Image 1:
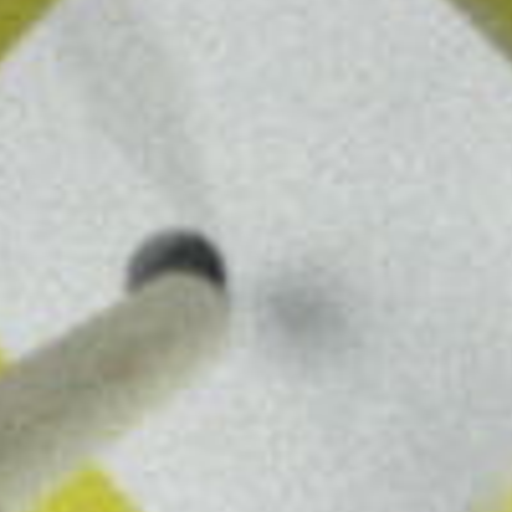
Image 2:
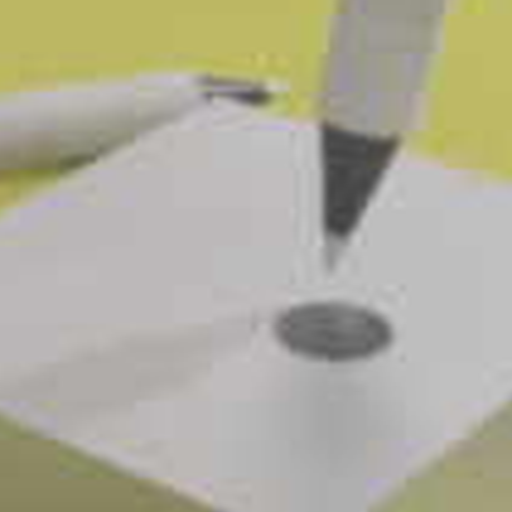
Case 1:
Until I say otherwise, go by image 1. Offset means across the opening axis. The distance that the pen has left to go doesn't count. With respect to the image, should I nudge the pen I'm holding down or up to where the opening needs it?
up
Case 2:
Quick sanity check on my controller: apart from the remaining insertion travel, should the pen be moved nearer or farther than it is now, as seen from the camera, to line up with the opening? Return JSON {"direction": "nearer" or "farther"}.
{"direction": "farther"}
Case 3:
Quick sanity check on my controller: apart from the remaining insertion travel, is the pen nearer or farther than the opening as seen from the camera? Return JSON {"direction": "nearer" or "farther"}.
{"direction": "nearer"}
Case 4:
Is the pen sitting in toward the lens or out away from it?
in
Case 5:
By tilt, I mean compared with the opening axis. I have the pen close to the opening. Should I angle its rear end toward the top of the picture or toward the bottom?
Top
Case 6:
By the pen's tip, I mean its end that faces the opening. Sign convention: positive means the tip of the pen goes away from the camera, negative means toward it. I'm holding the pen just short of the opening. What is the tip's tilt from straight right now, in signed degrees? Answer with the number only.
3.0
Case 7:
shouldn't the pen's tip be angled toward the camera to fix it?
yes
